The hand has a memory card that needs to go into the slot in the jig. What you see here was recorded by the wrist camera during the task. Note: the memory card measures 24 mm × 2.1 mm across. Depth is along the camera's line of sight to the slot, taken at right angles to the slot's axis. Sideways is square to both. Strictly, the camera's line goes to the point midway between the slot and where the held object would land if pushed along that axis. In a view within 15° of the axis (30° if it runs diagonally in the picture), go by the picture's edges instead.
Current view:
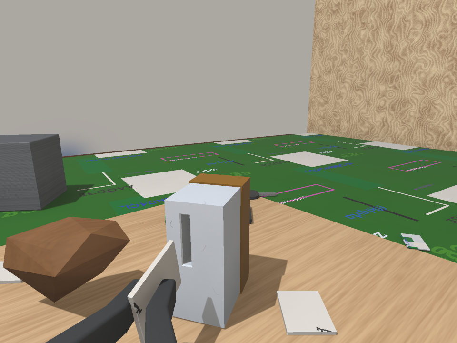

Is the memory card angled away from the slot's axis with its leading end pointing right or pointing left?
Left
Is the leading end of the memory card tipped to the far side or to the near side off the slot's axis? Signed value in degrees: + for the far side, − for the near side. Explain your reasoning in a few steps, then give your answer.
Leading end at [175, 261]
30 mm back along its center line: [139, 317]
If it were straight, that would be at [137, 304]
The difference has a component of 8.5 px to the far side
At about 2.0 px/mm, that's 8.5 / 2.0 = 4.2 mm
Its back end leans asin(4.2 / 30) = 8° that way, so its leading end points to the near side
=> -8
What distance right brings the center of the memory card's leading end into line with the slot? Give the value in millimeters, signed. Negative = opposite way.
-3.1
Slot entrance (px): [185, 241]
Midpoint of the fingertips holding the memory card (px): [154, 290]
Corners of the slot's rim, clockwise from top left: [180, 214], [189, 215], [191, 266], [182, 264]
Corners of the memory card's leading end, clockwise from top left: [169, 239], [174, 240], [181, 282], [177, 281]
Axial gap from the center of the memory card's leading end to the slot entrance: 11.5 mm
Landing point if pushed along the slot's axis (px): [186, 249]
